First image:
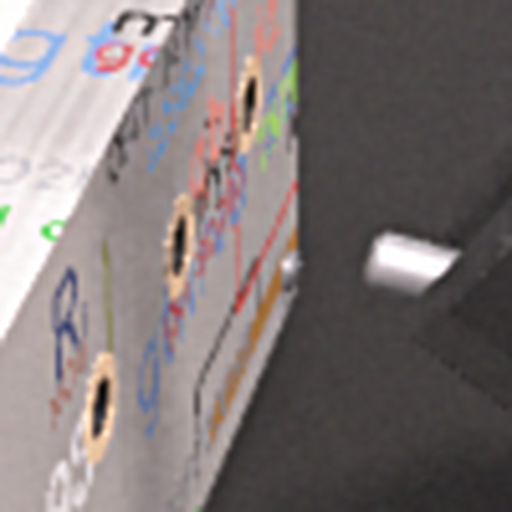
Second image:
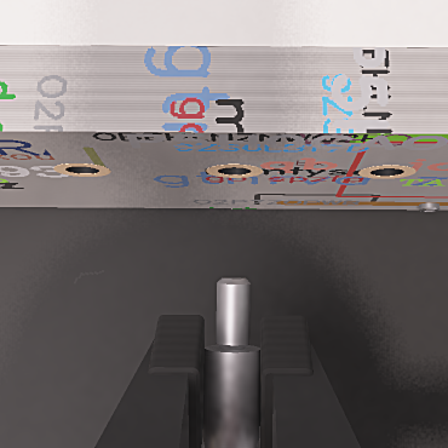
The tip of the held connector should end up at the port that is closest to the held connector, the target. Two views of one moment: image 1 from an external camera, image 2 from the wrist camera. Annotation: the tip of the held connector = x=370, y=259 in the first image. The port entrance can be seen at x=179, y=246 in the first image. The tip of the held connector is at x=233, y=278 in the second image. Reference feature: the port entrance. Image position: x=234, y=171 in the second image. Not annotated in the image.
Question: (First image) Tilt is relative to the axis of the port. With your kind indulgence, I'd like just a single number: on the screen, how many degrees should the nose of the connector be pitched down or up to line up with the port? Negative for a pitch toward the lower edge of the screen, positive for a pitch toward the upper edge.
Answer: -8°
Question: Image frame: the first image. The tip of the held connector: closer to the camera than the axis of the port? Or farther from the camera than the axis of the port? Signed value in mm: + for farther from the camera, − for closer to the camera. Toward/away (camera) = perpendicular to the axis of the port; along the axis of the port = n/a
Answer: -1
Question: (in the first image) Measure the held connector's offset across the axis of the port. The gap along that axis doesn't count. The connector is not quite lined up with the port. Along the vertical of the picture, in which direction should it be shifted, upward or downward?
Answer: Downward
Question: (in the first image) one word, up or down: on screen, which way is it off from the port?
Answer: up
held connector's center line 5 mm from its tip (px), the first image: x=423, y=273
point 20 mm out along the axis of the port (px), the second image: x=233, y=290
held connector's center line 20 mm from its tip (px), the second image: x=231, y=407
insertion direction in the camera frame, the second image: [0.01, -0.94, 0.34]
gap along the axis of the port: 18 mm
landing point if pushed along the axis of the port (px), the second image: x=235, y=169
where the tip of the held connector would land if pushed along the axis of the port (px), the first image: x=179, y=236
